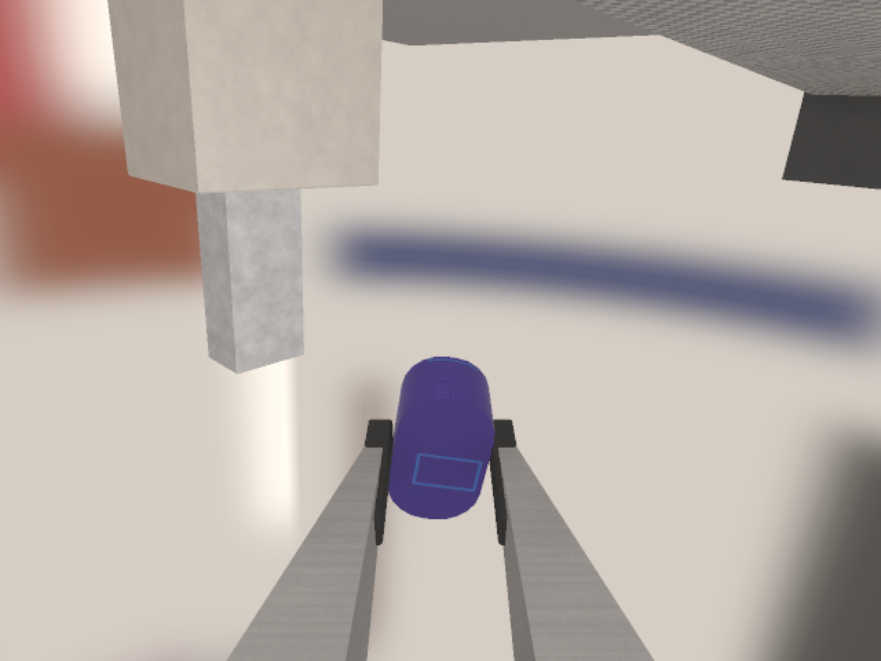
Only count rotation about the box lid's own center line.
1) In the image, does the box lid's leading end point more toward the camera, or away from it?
Away
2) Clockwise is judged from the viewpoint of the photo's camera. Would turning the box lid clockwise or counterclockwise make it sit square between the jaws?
Counterclockwise
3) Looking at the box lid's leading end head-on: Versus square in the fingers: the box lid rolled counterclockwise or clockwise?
Counterclockwise
